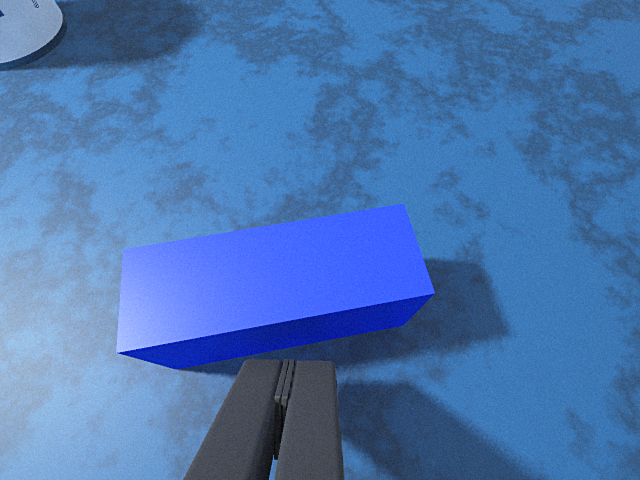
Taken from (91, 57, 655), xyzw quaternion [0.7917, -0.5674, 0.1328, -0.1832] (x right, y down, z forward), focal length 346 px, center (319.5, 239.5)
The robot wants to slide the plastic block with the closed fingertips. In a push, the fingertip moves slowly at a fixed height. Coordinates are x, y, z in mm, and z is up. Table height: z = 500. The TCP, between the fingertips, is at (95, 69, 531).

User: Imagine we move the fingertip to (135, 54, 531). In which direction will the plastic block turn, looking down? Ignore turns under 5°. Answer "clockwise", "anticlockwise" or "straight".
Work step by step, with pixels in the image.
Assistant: The push goes from (289, 384) to (364, 290).
In the image, it goes mostly up.
The center of mass is at (281, 292). Projected to the push's height, it's at (279, 286).
The push's line passes right of the center of mass.
Pushing up, right of the center of mass, turns it counterclockwise.
Answer: anticlockwise

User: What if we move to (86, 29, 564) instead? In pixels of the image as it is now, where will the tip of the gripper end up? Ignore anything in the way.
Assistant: (431, 479)

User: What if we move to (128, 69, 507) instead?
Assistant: (320, 312)

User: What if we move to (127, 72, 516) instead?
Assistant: (313, 306)

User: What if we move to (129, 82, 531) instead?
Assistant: (289, 283)
